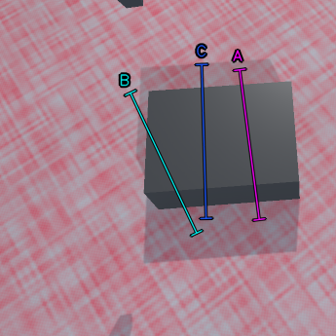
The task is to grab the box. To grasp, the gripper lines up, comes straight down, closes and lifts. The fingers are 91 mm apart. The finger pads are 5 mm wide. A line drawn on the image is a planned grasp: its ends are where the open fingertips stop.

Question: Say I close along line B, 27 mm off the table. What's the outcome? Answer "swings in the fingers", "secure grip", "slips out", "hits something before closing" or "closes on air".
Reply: slips out
